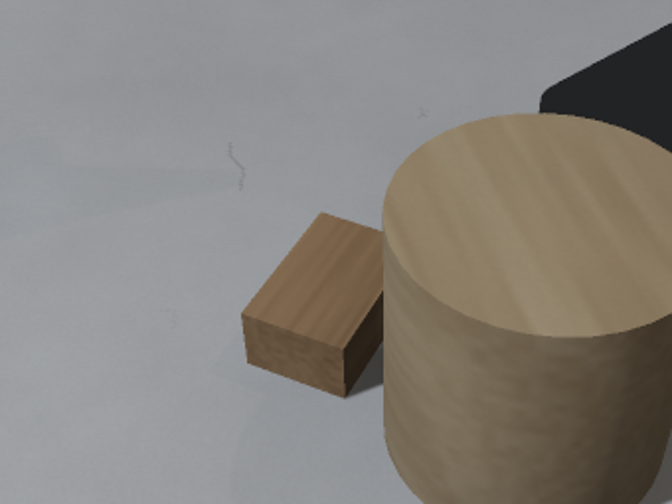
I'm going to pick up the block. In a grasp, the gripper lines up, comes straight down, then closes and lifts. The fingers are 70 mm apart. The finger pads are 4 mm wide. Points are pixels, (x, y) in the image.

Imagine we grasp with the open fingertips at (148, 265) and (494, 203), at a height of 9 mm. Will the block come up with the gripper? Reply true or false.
false
